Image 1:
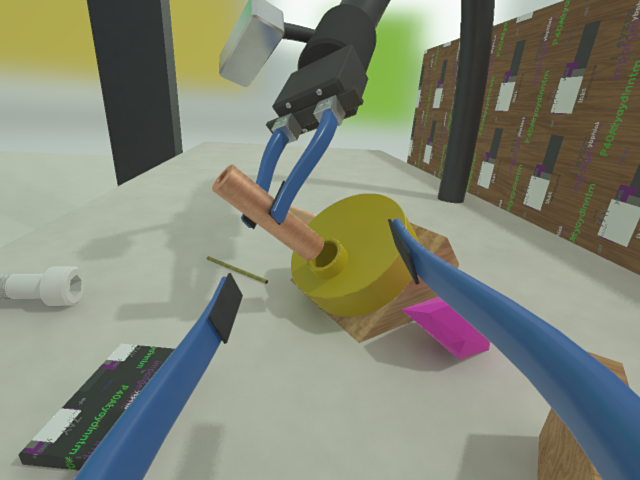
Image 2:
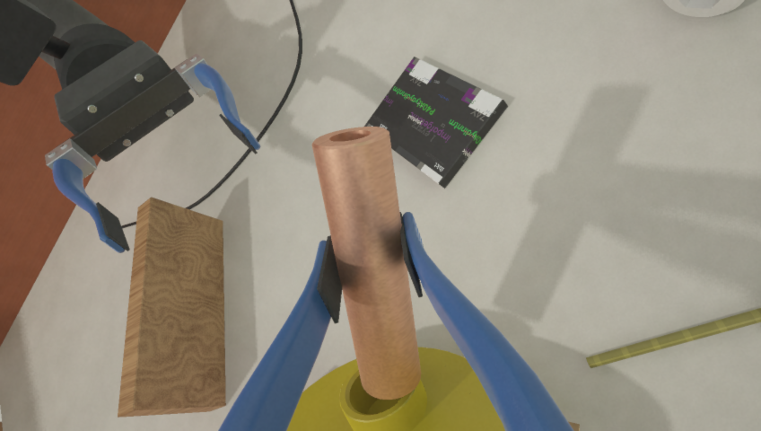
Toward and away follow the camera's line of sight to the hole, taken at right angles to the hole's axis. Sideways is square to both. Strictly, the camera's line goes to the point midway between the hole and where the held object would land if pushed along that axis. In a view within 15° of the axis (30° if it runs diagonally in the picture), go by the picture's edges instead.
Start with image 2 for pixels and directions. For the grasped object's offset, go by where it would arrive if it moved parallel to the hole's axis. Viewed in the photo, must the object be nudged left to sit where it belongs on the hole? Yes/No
Yes
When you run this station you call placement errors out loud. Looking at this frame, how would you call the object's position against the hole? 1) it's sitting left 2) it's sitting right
2
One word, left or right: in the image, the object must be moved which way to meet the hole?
left
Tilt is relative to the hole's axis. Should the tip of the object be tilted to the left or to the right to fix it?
The tip should be tilted to the right.
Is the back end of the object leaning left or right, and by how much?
Right, 11.6°
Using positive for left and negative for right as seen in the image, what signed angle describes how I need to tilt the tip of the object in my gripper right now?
-11.6°
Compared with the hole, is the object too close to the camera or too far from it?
Too close
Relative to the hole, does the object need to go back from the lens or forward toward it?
Back from the lens, 4.4 mm.
